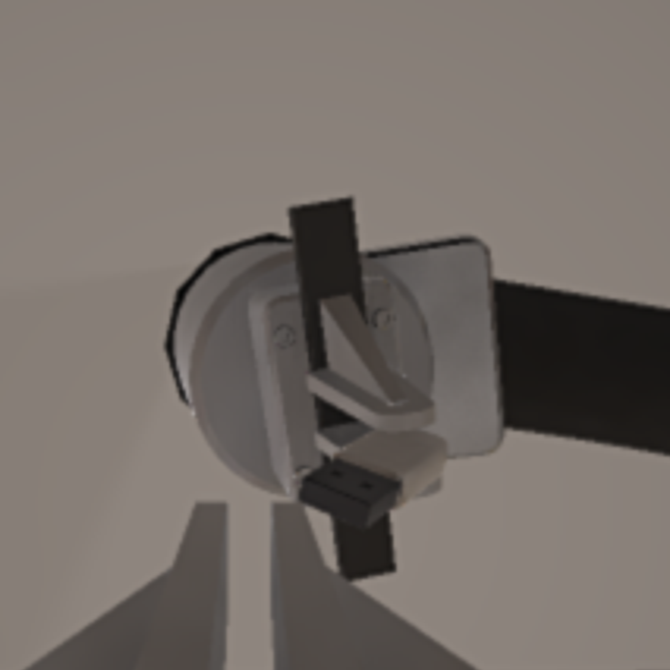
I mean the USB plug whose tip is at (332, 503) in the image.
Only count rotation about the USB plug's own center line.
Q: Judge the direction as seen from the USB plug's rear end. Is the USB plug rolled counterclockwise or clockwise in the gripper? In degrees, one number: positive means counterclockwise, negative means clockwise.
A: +20
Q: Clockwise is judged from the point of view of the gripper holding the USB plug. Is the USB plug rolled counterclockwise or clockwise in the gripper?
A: Counterclockwise
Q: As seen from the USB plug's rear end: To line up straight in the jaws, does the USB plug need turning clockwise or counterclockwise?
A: Clockwise
